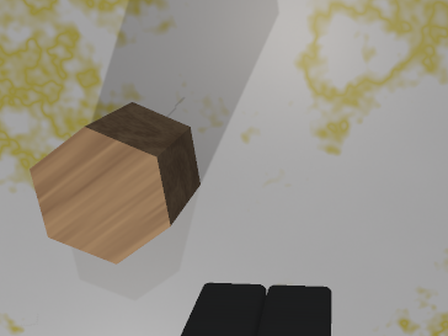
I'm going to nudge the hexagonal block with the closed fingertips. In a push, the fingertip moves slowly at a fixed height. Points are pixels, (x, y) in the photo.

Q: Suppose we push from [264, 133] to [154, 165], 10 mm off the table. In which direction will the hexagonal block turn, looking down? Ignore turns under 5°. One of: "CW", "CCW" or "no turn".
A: no turn
